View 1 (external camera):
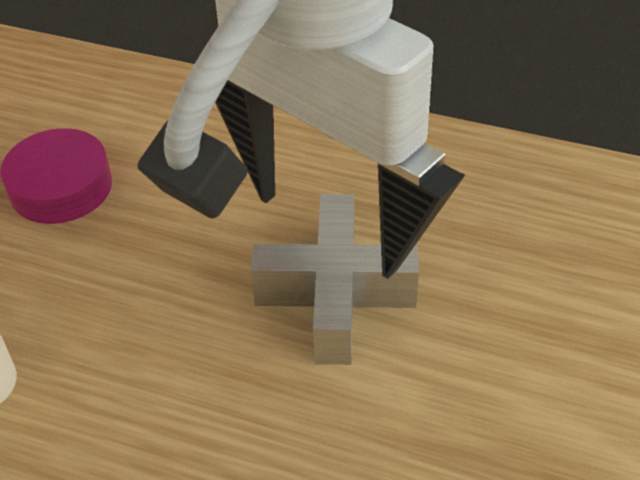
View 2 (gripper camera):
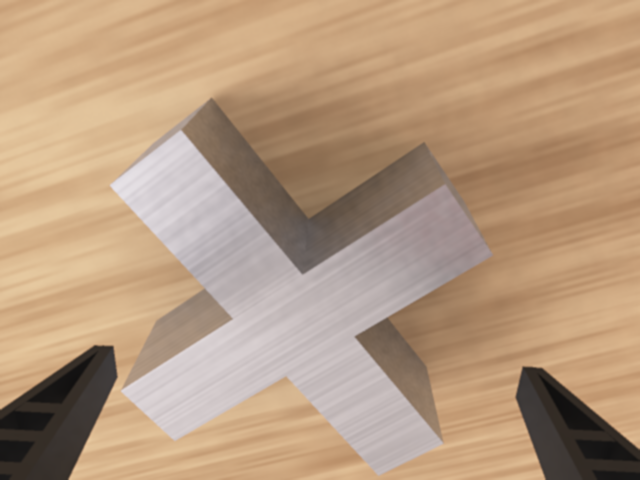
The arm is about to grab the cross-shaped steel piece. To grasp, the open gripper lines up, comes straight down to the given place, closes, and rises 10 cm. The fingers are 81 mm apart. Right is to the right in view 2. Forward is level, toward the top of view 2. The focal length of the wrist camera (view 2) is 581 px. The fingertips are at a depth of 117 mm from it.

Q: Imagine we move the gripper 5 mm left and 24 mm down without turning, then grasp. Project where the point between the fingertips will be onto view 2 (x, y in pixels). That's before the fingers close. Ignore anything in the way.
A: (297, 310)

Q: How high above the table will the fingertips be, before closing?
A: 21 mm

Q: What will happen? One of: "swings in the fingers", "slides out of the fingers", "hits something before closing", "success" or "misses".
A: success

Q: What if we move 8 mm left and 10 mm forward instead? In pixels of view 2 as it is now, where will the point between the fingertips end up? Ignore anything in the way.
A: (273, 328)
